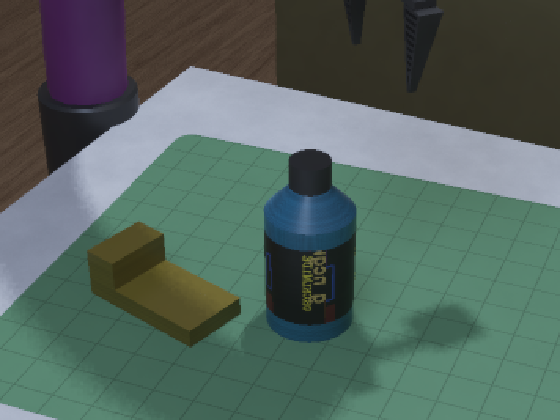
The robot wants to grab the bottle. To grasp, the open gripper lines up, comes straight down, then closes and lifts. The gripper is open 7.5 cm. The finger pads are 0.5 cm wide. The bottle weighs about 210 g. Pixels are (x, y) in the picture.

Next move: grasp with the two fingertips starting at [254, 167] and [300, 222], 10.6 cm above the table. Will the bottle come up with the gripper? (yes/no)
no
